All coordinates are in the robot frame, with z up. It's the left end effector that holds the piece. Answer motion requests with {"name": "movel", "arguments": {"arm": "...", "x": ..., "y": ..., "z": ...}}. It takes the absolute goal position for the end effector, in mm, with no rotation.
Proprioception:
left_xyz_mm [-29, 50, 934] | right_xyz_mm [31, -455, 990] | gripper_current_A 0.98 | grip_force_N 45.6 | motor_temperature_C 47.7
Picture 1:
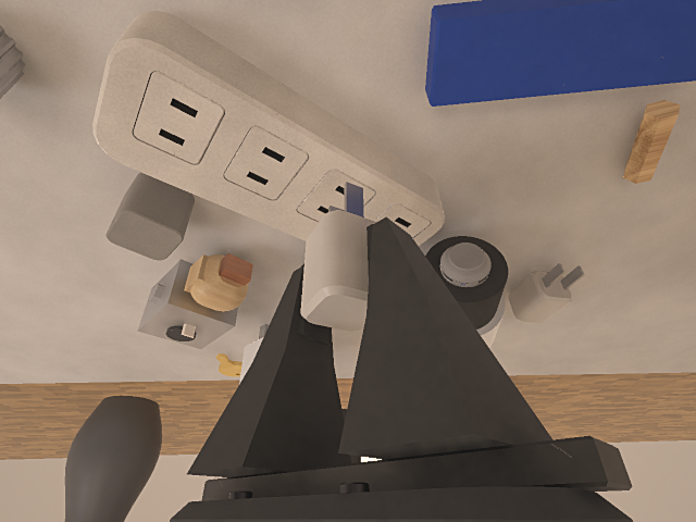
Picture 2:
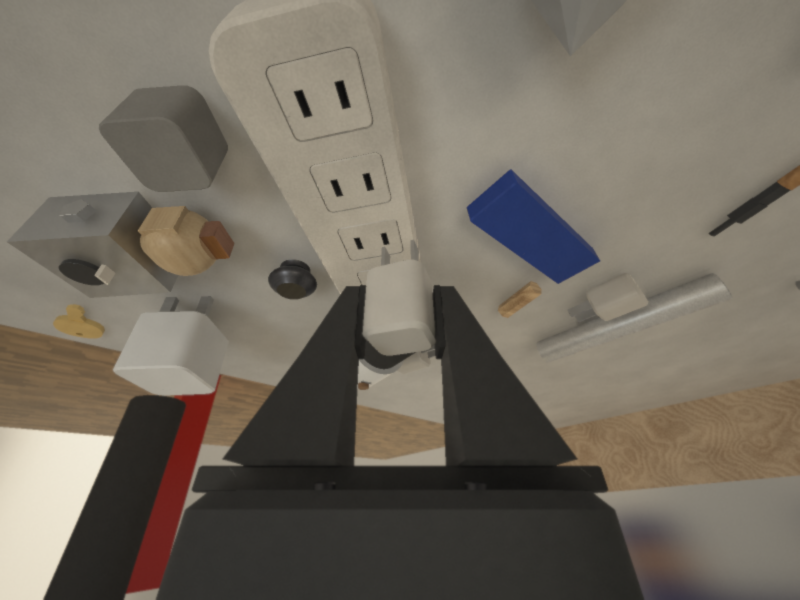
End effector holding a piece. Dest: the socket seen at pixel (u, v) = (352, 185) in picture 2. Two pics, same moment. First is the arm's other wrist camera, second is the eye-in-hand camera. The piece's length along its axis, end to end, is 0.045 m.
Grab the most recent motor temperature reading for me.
47.7 C
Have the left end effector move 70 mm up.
{"name": "movel", "arguments": {"arm": "left", "x": -29, "y": 50, "z": 1004}}
